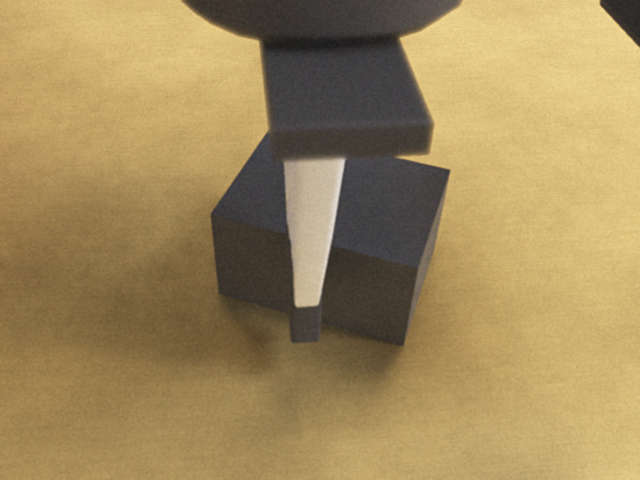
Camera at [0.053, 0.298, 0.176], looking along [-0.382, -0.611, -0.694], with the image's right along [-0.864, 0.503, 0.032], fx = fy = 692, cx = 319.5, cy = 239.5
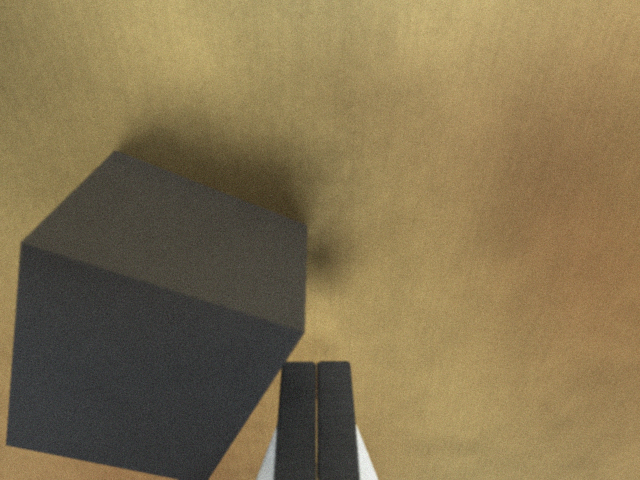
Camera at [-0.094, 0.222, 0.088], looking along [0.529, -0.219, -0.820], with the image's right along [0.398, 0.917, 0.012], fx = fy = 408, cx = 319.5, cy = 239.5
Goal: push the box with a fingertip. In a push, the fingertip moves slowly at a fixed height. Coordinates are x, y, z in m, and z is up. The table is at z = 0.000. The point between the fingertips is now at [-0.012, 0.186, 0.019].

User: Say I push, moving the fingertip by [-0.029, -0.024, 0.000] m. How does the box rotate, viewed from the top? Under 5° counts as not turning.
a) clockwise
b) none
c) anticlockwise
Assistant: c

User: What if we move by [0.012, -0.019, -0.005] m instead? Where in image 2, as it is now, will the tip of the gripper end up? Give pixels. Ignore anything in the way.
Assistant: [275, 397]
